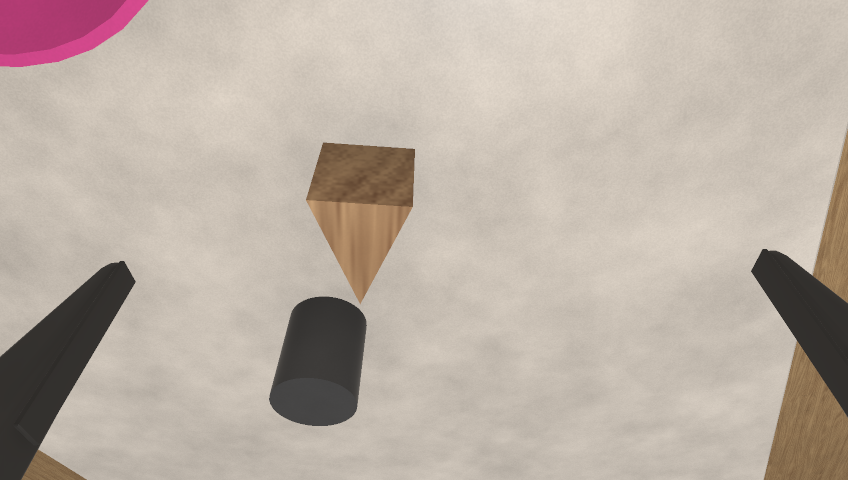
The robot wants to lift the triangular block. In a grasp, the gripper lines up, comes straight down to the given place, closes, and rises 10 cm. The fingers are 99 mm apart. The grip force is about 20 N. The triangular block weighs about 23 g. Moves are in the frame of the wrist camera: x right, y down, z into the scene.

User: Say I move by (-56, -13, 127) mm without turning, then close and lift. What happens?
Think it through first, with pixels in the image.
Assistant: Open fingertips: (168, 220) and (414, 215)
Their height above the table: 23 mm
Way in: clear.
The fingers overlap it by 16 mm from their tips.
Width at the pads: 23 mm
Once gripped, the pads press on it about 20° from head-on.
Weight: about 23 g
Center of mass: (364, 209), 1 mm horizontally from the middle of where it's gripped
The pads can hold that.
Answer: It's held firmly, and lifts cleanly.
